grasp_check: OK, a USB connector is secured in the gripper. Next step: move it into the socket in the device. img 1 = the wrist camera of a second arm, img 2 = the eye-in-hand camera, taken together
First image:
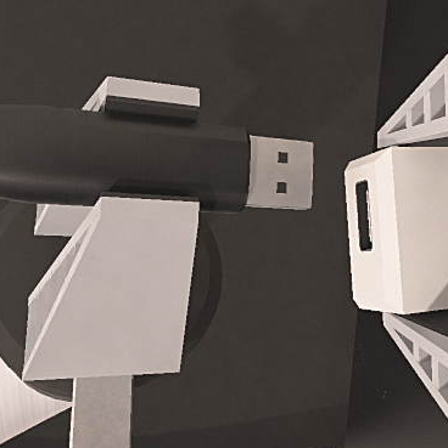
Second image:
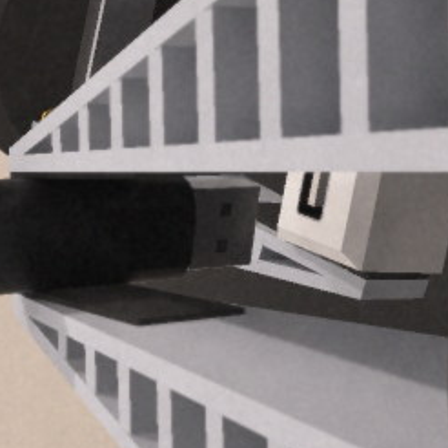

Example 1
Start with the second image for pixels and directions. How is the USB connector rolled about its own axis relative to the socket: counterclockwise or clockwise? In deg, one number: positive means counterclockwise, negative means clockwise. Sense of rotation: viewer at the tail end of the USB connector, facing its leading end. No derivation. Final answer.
-2

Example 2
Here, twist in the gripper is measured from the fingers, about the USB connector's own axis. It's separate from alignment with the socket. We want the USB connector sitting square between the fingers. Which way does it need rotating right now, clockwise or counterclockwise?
It needs rotating counterclockwise, by 14°.

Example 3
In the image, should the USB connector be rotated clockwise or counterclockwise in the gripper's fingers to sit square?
counterclockwise

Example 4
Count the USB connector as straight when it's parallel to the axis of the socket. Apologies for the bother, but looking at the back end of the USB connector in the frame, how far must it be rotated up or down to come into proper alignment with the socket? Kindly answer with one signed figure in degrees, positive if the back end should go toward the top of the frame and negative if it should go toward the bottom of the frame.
+5°

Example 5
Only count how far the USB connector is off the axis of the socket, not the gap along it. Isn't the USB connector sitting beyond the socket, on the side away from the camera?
Yes
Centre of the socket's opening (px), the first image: (363, 216)
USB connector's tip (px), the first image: (308, 176)
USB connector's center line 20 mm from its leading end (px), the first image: (196, 167)
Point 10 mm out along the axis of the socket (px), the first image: (314, 218)
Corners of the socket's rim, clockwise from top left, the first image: (355, 184), (367, 180), (372, 249), (360, 250)
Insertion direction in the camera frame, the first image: [0.89, -0.03, 0.45]
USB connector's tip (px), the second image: (247, 221)
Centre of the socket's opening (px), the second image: (316, 174)
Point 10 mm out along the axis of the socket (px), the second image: (263, 170)
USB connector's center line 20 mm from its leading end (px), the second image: (127, 228)
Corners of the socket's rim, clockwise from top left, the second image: (313, 129), (337, 135), (320, 221), (297, 212)
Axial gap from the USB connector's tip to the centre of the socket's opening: 10.7 mm
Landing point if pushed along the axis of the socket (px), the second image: (304, 224)
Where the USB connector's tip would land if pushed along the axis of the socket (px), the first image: (362, 175)

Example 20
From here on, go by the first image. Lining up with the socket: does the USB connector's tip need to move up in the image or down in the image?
Down
